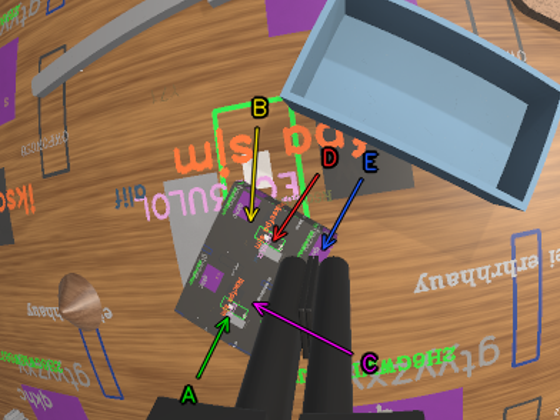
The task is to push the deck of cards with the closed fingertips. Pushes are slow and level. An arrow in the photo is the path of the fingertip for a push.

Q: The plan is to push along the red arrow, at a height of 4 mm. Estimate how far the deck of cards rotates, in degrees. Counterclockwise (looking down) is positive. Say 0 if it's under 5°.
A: 0
